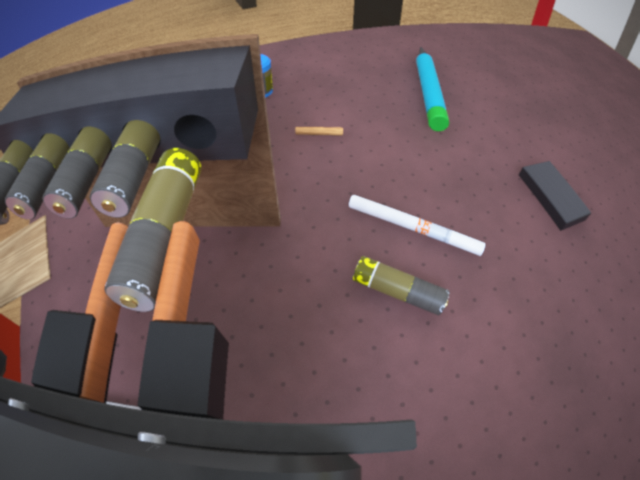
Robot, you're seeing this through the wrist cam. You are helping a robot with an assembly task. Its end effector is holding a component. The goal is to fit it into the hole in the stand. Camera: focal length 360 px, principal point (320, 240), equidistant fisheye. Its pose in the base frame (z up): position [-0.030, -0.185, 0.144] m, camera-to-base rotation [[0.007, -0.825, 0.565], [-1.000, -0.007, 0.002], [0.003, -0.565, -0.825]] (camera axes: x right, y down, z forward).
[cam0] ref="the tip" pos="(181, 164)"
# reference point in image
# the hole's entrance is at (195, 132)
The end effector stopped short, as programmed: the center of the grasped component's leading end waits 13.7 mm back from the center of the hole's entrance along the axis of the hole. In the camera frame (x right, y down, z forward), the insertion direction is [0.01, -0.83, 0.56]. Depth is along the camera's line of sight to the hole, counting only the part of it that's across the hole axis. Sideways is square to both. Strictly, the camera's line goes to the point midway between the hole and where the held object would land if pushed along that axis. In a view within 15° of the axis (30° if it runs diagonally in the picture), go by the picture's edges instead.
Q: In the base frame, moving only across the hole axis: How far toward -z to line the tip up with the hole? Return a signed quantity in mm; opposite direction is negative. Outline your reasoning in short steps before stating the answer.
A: Move to the right ≈ 0.6 mm, along [0.00, -0.86, -0.51]
Move further from the camera ≈ -3.0 mm, along [0.00, 0.51, -0.86]
z: 0.6 × -0.51 + -3.0 × -0.86 = 2.3 mm
Final answer: -2.3

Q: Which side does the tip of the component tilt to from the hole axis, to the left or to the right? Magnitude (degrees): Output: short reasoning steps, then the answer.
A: Tip at (181, 164)
50 mm back along its center line: (129, 299)
If it were straight, that would be at (138, 305)
The difference has a component of 9.8 px to the left
At about 3.86 px/mm, that's 9.8 / 3.86 = 2.5 mm
Its tail end leans asin(2.5 / 50) = 3° that way, so its tip points to the right
Final answer: 3 deg right

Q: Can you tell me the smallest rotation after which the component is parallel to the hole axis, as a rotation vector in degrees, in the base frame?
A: [0, -3, 1]

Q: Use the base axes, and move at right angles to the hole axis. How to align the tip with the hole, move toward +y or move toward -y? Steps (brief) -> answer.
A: Move to the right ≈ 0.6 mm, along [0.00, -0.86, -0.51]
Move further from the camera ≈ -3.0 mm, along [0.00, 0.51, -0.86]
y: 0.6 × -0.86 + -3.0 × 0.51 = -2.0 mm
Final answer: -y

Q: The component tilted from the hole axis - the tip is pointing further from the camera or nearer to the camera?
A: further

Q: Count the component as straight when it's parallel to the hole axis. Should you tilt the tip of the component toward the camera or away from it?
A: toward

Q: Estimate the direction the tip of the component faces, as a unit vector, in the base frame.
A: [1.00, -0.02, -0.06]

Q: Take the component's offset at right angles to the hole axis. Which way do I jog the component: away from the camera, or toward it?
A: toward

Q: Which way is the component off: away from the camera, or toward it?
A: away
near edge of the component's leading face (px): (186, 149)
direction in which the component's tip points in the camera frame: [0.03, -0.79, 0.61]
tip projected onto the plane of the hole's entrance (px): (191, 137)
